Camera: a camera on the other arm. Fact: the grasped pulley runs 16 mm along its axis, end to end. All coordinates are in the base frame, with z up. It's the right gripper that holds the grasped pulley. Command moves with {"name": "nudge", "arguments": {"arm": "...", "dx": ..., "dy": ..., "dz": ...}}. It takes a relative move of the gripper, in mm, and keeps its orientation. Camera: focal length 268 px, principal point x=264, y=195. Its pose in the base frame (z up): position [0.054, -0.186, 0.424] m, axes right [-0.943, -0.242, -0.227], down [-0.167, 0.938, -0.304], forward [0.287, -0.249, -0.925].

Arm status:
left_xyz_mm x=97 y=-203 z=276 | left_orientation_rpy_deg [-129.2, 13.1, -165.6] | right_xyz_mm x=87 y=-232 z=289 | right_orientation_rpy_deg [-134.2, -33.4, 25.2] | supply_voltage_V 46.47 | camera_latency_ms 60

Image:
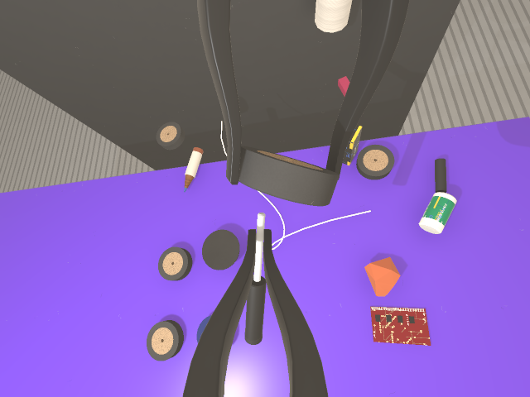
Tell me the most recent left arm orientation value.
[-129.2, 13.1, -165.6]
